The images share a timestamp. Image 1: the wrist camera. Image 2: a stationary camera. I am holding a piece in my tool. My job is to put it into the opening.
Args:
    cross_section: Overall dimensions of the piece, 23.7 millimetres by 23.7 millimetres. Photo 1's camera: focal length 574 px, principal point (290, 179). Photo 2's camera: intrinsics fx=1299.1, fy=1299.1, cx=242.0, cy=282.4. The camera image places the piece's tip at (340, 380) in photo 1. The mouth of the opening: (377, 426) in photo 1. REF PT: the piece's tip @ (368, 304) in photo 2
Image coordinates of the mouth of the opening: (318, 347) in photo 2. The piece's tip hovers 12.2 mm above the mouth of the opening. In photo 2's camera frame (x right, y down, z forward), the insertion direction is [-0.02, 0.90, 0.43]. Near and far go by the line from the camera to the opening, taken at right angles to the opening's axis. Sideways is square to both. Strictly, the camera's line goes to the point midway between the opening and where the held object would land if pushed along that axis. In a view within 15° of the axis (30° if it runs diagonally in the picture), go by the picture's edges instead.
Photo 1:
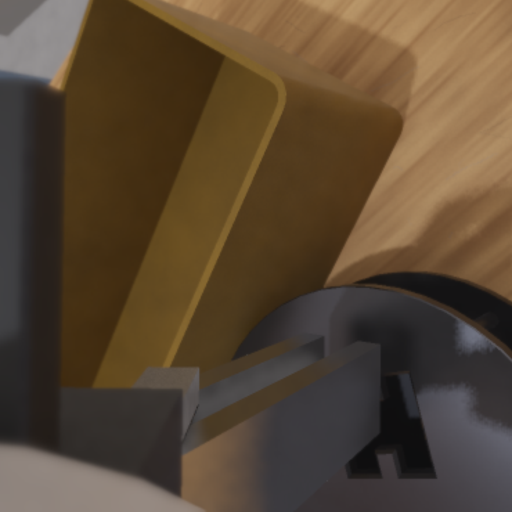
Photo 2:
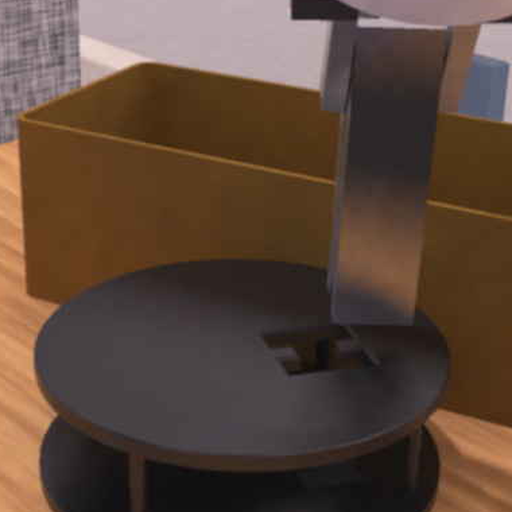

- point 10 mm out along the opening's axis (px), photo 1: (361, 438)
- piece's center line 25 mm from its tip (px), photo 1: (295, 408)
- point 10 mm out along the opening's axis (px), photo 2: (319, 318)
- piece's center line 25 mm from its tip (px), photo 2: (375, 231)
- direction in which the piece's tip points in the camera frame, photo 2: [-0.04, 0.87, 0.50]
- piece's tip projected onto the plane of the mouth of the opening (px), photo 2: (366, 339)
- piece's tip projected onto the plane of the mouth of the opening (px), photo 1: (361, 370)

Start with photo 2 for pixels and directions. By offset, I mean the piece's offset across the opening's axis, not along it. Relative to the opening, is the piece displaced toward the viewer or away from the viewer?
Away from the viewer

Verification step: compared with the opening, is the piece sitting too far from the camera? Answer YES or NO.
YES

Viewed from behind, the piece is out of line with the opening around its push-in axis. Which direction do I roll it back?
Counterclockwise

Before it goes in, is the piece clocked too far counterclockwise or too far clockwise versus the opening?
clockwise

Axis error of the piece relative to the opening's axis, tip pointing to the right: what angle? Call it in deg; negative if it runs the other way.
-1

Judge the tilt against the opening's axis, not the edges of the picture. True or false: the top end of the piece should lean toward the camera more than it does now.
False

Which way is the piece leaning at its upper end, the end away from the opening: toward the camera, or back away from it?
Toward the camera

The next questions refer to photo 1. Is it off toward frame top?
Yes

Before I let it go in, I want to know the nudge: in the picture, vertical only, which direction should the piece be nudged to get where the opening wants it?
Down
